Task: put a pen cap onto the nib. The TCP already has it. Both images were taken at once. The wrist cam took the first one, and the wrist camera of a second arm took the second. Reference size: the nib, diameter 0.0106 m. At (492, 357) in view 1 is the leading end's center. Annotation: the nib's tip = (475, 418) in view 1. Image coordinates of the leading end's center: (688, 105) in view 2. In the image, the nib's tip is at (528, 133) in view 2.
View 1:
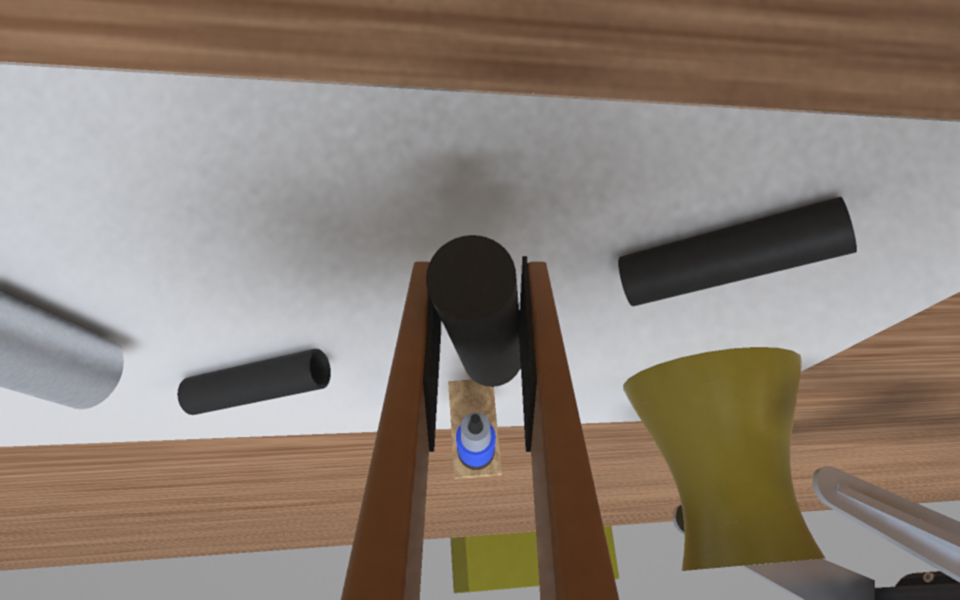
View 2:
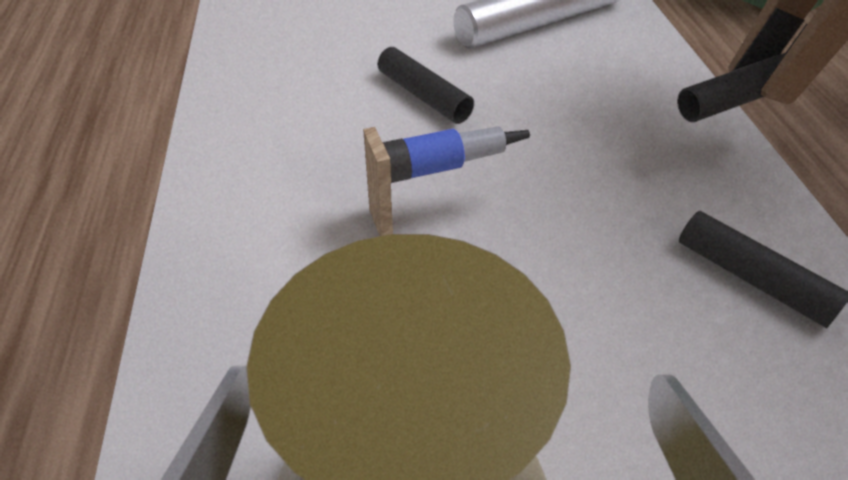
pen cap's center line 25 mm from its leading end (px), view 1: (484, 327)
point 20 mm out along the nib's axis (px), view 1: (474, 402)
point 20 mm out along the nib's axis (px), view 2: (577, 123)
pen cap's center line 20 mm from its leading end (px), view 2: (731, 90)
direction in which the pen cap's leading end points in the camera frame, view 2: [-0.92, 0.34, -0.21]
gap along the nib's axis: 64.8 mm
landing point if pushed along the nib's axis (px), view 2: (533, 137)
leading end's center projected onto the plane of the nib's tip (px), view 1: (489, 422)
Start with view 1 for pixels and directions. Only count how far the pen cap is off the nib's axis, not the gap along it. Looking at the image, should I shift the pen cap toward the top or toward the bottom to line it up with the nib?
Shift it toward the top of the image.
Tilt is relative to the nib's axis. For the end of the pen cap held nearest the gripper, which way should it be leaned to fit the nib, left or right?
right
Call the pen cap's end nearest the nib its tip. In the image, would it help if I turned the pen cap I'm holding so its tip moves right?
No
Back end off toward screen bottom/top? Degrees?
Toward screen bottom, 5°
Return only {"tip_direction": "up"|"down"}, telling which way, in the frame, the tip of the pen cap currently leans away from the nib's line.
{"tip_direction": "up"}
